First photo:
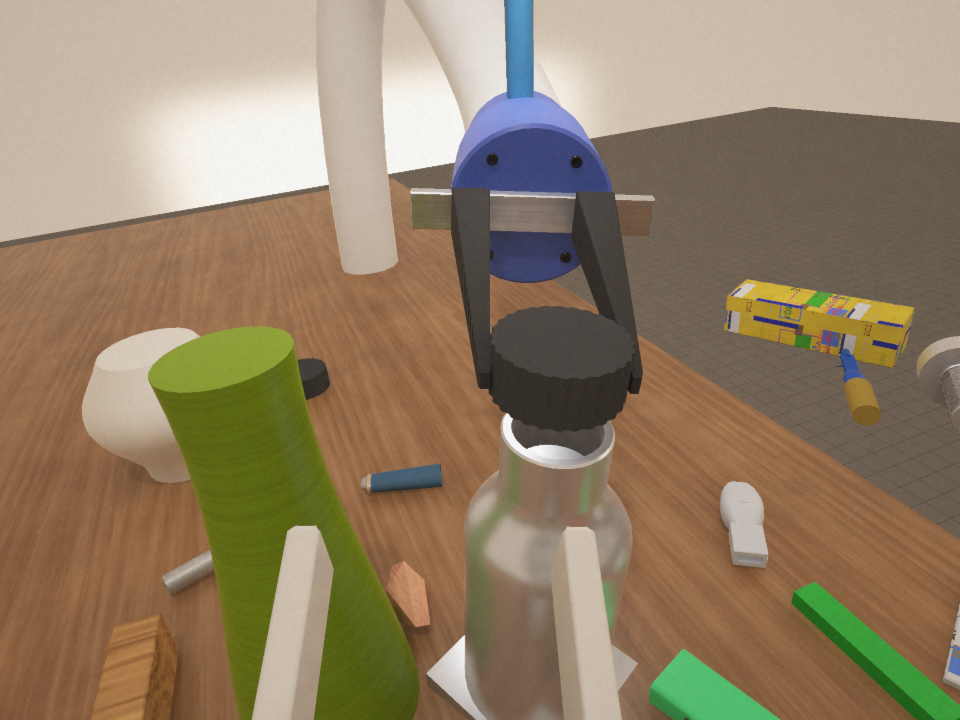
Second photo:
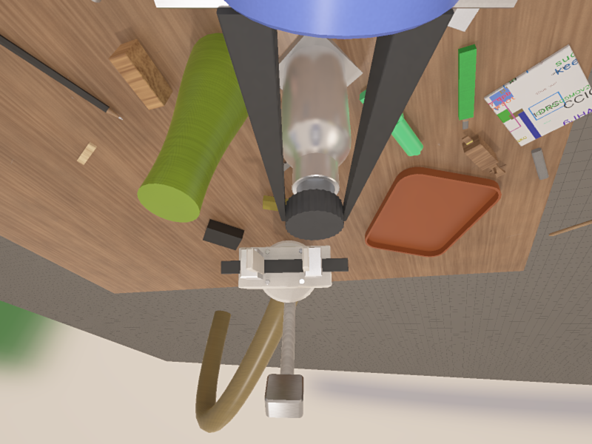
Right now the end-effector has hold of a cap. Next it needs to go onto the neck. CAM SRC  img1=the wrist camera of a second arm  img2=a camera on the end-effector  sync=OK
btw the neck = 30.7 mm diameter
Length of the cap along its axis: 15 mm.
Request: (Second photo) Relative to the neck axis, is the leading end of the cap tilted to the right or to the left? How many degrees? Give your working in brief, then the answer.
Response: Leading end at (313, 206)
10 mm back along its center line: (314, 219)
If it were straight, that would be at (313, 219)
The difference has a component of 0.3 px to the right
At about 1.64 px/mm, that's 0.3 / 1.64 = 0.2 mm
Its rear end leans asin(0.2 / 10) = 1° that way, so its leading end points to the left
Final answer: left, 1 deg
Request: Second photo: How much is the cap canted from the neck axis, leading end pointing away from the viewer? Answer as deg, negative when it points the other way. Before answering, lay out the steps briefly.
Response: If it were straight, the cap would be seen about 57° from end-on
It's seen about 56° from end-on
Its rear end leans 57 - 56 = 1° toward the viewer, so its leading end points away from the viewer
Final answer: +1
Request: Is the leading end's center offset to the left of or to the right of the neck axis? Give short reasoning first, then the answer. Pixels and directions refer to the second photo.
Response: Leading end at (313, 206), neck at (315, 190)
Gap along the axis ≈ 12.5 mm
Pushed straight on, it lands at (313, 189)
Its miss has a component of 1.9 px to the left
Scale that way ≈ 1.55 px/mm
Offset = 1.9 / 1.55 = 1.2 mm
Final answer: left
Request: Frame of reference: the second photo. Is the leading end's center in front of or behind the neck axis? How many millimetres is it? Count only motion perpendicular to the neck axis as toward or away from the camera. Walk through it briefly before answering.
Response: The second photo: leading end at (313, 206), neck at (315, 190)
The first photo: leading end at (556, 388), neck at (557, 427)
Let g be the gap along the axis, d the offset away from the second photo's camera, and s the offset to the right in the second photo
s ≈ -1.2 mm
In the second photo it looks 9.7 mm out along the axis: 0.81 g + 0.58 d = 9.7
In the first photo it looks 10.0 mm out along the axis: 0.78 g - 0.62 d + 0.13 s = 10.0
Solving: g = 12.5 mm, d = -0.7 mm
Final answer: in front, 0.7 mm
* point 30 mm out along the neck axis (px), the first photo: (567, 331)
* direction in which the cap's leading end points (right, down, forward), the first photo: [-0.03, 0.84, 0.53]
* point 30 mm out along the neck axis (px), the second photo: (316, 231)
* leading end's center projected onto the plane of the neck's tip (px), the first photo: (552, 426)
